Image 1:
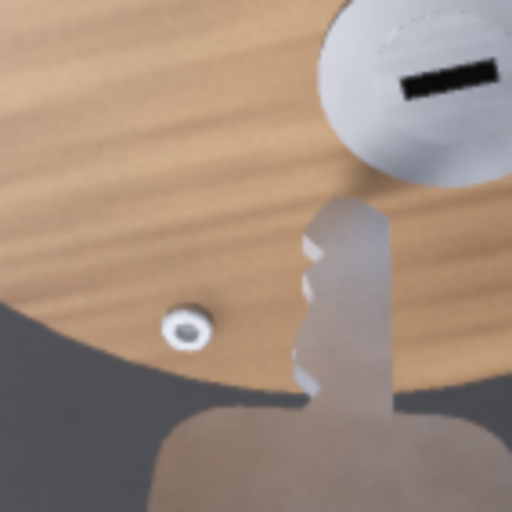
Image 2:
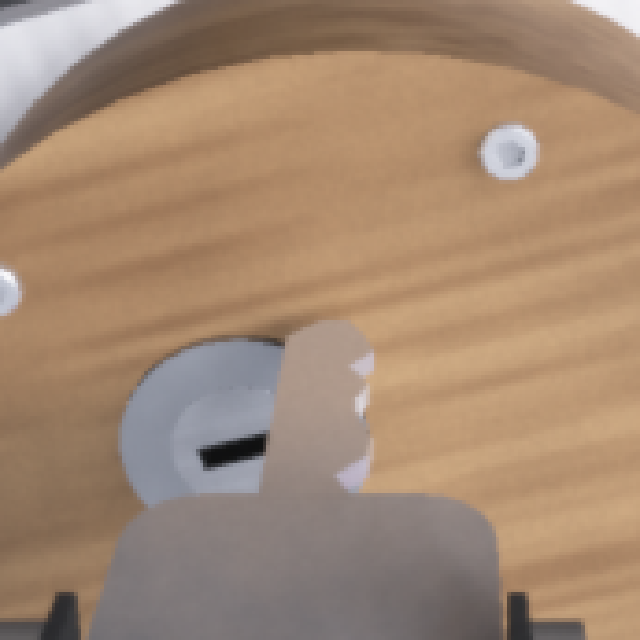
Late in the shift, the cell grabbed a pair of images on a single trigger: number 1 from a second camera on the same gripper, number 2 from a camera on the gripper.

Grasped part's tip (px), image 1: (345, 206)
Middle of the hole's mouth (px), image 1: (449, 79)
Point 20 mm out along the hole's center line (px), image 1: (461, 209)
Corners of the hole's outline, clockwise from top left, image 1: (398, 77), (494, 57), (500, 81), (405, 101)
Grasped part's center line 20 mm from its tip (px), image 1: (340, 349)
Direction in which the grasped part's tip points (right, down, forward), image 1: [0.05, -0.43, 0.90]
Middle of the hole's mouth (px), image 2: (244, 449)
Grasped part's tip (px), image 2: (335, 330)
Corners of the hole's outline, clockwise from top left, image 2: (196, 449), (284, 427), (292, 448), (205, 470)
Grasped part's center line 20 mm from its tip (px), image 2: (321, 447)
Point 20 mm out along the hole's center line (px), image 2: (217, 577)
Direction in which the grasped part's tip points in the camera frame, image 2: [0.00, -0.39, 0.92]
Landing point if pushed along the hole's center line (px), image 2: (336, 323)
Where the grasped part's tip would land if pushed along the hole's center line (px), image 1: (345, 198)
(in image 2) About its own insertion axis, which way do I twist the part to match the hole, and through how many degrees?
Counterclockwise, through 16 degrees.
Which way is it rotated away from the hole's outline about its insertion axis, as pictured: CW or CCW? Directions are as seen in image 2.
CW
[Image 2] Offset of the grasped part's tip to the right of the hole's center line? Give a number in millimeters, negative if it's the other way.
7
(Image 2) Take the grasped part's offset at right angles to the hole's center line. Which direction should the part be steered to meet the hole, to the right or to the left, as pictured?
It should be steered to the left.
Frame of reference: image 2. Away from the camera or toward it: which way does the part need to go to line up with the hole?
away
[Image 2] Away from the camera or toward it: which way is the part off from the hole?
toward
